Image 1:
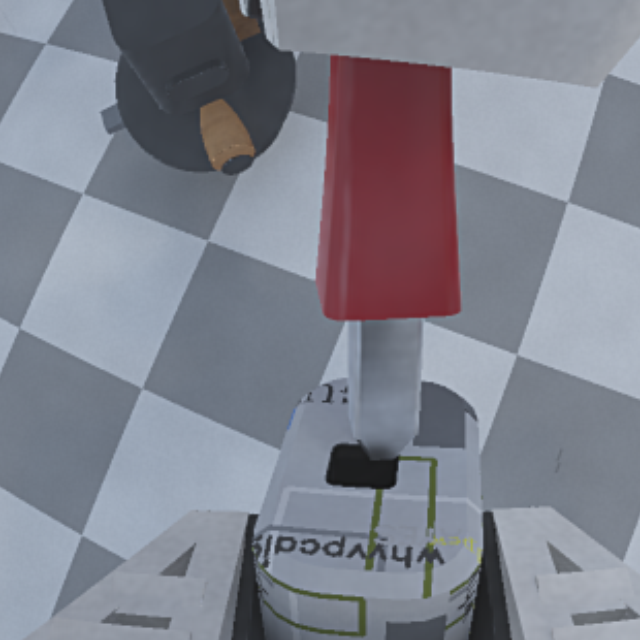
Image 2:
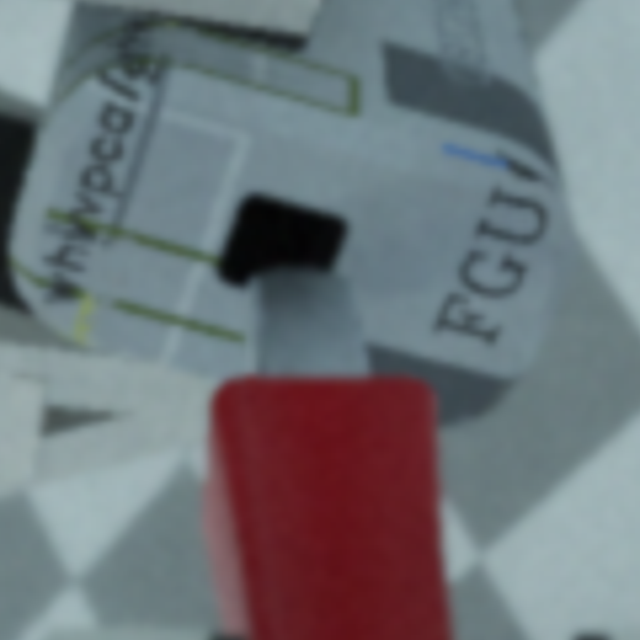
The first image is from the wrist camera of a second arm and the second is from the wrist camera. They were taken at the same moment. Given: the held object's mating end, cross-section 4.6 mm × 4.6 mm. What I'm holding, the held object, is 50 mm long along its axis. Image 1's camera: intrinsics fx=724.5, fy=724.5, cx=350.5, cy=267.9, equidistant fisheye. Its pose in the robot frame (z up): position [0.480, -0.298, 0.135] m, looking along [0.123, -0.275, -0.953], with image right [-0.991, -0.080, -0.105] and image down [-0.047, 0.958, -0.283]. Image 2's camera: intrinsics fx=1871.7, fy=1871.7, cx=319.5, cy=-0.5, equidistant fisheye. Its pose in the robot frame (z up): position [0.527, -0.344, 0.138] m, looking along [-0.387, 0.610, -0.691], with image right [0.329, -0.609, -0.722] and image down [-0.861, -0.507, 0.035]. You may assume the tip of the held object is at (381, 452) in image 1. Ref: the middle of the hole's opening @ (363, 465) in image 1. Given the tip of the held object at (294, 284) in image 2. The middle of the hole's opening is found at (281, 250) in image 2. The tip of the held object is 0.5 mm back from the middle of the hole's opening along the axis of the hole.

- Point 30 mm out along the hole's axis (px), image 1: (363, 36)
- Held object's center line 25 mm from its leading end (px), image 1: (388, 104)
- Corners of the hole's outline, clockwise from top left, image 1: (334, 443), (398, 447), (394, 489), (325, 484)
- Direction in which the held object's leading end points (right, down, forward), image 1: [0.00, 0.95, 0.32]
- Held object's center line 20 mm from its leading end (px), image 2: (334, 595)
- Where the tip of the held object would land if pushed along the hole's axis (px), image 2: (294, 278)
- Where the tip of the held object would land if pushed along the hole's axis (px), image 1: (381, 458)

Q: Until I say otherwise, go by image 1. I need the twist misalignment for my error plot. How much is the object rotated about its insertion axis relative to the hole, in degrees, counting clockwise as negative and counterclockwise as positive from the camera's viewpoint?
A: 14°

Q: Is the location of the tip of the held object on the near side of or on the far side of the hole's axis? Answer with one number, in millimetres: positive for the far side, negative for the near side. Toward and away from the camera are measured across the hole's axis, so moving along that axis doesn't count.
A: 1

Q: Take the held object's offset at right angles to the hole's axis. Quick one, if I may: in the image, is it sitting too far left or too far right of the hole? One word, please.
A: right

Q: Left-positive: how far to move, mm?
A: 1 mm

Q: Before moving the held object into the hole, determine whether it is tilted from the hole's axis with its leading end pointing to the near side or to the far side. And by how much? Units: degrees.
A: Near side, 4 degrees

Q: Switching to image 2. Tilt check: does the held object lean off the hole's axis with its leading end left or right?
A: Left

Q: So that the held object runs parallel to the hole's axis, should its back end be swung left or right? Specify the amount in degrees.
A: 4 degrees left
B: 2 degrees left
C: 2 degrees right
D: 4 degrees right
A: A
